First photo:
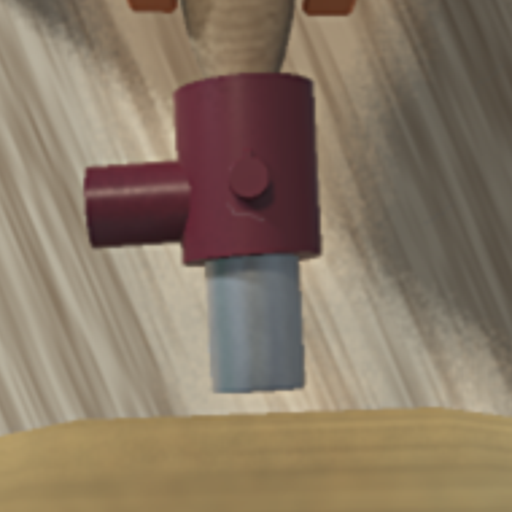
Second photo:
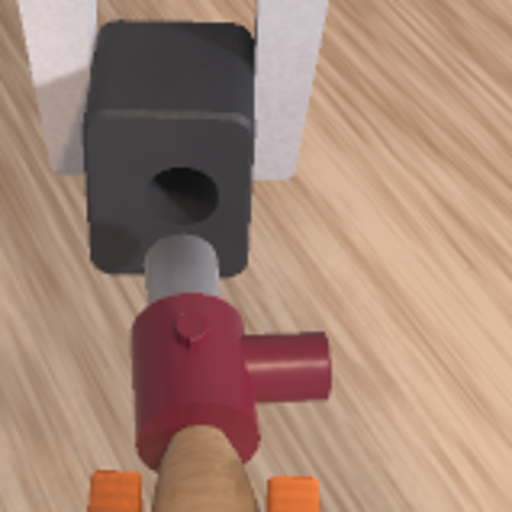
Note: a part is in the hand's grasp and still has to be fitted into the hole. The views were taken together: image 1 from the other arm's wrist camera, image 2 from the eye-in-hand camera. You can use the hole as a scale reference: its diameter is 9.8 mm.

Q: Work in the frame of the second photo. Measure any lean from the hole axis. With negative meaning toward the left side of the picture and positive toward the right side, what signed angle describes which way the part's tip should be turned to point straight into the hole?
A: +6.0°

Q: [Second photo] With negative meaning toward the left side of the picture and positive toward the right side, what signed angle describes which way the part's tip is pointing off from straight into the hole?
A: -6.0°

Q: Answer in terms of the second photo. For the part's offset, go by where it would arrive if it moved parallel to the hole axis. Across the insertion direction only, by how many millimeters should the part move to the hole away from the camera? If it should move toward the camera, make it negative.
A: -3.9 mm
